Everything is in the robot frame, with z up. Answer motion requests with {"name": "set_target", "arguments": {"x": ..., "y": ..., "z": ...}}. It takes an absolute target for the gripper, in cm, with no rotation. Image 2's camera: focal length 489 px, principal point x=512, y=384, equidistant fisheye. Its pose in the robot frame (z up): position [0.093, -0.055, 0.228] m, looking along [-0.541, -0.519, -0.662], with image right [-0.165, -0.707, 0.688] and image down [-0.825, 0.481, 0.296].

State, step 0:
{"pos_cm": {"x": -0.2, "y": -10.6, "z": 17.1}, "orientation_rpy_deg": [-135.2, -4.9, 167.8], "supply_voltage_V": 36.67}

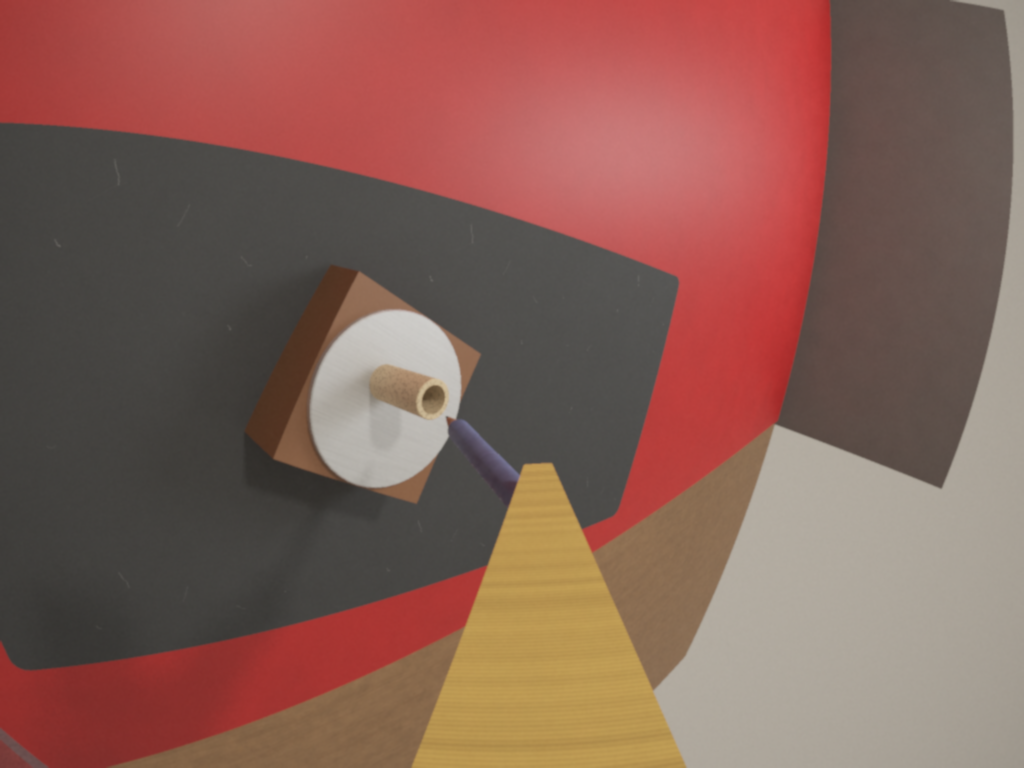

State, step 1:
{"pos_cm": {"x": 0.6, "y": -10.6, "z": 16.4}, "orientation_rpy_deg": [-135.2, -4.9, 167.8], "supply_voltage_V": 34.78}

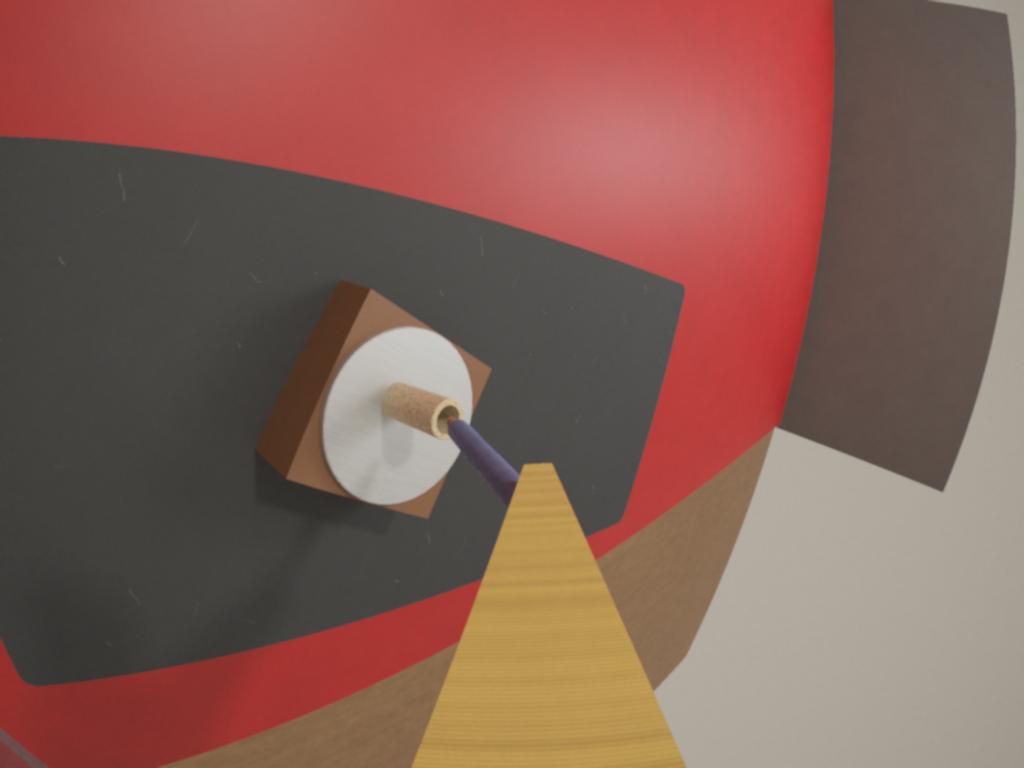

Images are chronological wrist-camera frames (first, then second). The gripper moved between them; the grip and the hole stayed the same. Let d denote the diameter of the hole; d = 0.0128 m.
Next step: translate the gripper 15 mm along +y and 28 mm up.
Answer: {"name": "set_target", "arguments": {"x": 0.6, "y": -9.1, "z": 19.2}}
